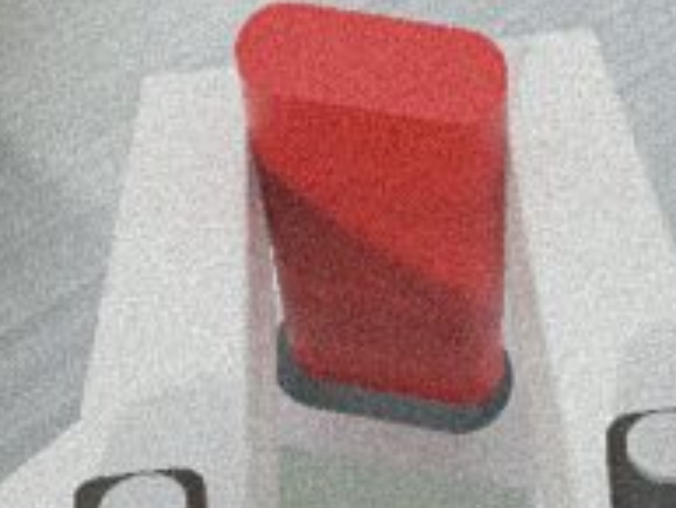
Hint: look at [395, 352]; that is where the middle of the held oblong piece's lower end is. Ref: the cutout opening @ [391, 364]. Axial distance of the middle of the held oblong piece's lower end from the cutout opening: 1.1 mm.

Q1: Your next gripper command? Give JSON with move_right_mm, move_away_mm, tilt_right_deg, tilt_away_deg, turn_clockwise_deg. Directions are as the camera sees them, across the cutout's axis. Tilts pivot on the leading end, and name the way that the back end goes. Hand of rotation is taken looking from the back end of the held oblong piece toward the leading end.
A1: {"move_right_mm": -0.5, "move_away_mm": -0.5, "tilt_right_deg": 0, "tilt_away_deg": 0, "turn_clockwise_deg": 0}
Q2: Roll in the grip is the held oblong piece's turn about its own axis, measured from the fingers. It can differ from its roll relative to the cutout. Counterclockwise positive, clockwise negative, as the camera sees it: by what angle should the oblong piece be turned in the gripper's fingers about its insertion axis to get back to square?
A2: 16°
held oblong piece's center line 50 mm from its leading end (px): [372, 76]
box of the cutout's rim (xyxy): [270, 298, 512, 432]
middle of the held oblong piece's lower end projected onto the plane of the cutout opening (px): [395, 357]
